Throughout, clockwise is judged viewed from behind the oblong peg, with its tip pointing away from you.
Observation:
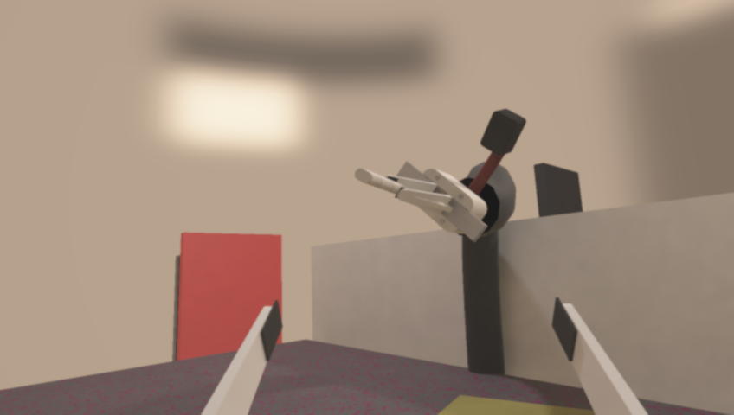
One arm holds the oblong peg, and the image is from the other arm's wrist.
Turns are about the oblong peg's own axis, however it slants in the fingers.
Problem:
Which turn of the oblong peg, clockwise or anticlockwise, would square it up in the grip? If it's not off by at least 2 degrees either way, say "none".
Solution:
Anticlockwise
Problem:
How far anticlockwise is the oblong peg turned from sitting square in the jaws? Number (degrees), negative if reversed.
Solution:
-11
